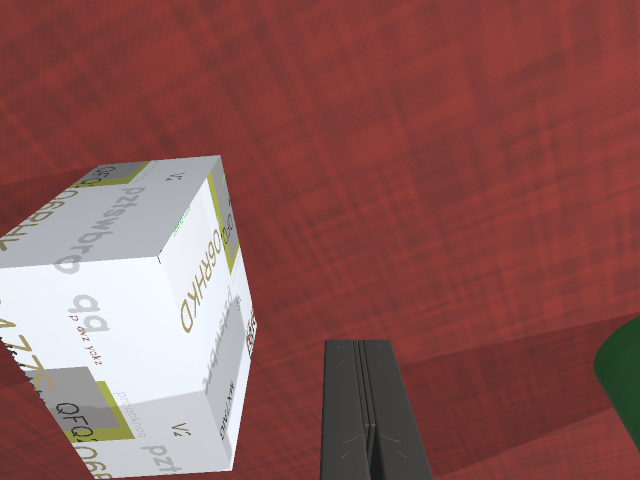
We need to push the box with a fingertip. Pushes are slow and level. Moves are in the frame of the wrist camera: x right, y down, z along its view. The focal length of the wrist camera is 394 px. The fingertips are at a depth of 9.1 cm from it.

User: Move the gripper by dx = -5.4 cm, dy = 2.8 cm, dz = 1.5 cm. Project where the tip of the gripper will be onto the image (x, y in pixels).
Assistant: [151, 447]

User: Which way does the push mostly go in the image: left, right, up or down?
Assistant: left

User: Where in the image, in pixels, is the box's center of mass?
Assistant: [161, 308]

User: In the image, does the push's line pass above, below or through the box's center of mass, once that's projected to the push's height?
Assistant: Below it

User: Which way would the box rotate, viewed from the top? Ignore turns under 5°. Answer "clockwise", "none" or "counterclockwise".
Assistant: clockwise
